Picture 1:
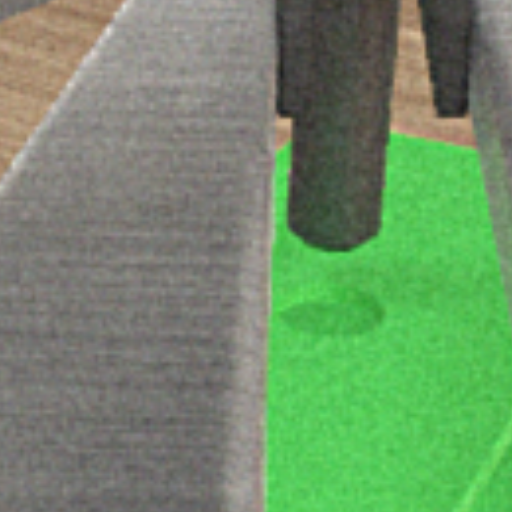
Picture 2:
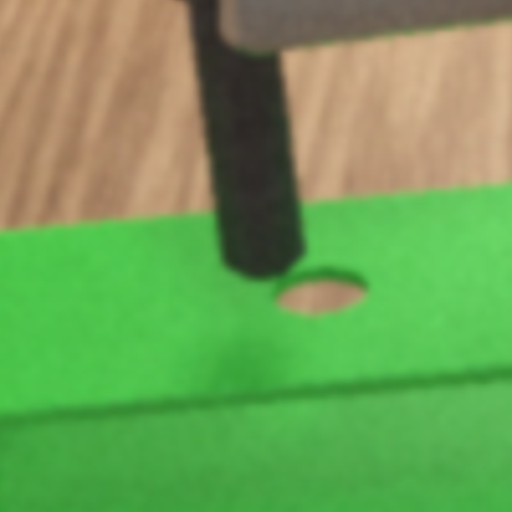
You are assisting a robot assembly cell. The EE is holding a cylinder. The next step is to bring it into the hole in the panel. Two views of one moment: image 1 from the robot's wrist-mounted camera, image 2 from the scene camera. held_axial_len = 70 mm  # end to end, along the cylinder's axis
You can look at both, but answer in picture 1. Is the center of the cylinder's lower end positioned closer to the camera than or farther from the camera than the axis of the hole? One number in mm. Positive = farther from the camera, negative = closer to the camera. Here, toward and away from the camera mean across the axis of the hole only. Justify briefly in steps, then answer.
Picture 1: bottom at [331, 238], hole at [330, 310]
Picture 2: bottom at [265, 267], hole at [320, 290]
Let g be the gap along the axis, d the offset away from picture 1's camera, and s the offset to the right in picture 1
s ≈ -0.4 mm
In picture 1 it looks 7.2 mm out along the axis: 0.87 g + 0.49 d = 7.2
In picture 2 it looks -5.7 mm across the axis (right is positive): -0.93 d - 0.36 s = -5.7
Solving: g = 4.7 mm, d = 6.3 mm
Answer: 6.3

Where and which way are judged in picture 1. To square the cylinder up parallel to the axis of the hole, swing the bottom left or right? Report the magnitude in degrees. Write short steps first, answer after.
Bottom at [331, 238]
20 mm back along its center line: [346, 52]
If it were straight, that would be at [344, 53]
The difference has a component of 2.4 px right
At about 10.42 px/mm, that's 2.4 / 10.42 = 0.2 mm
Its top leans asin(0.2 / 20) = 1° that way, so its bottom points left
Answer: 1° right
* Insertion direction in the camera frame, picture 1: [-0.06, 0.97, 0.23]
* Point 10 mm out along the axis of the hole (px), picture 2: [311, 208]
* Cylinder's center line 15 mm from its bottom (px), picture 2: [249, 143]
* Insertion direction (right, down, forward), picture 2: [0.11, 0.95, 0.29]
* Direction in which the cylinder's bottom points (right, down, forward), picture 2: [0.13, 0.95, 0.29]
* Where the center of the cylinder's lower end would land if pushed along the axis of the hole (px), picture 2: [269, 306]
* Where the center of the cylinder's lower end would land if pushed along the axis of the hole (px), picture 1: [329, 279]
